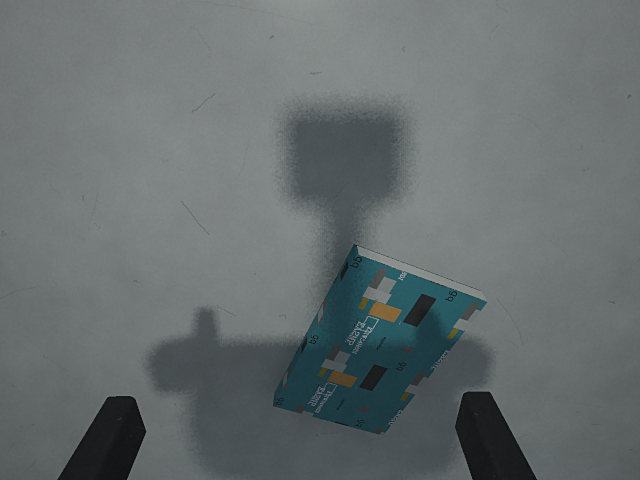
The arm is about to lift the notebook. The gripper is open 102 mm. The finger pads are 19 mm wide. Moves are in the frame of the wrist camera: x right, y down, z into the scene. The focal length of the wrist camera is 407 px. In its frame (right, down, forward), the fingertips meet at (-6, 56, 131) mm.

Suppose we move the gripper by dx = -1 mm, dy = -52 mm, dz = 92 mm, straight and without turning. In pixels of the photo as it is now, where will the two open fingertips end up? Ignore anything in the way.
(212, 248) and (399, 246)

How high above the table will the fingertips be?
25 mm

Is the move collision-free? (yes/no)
yes
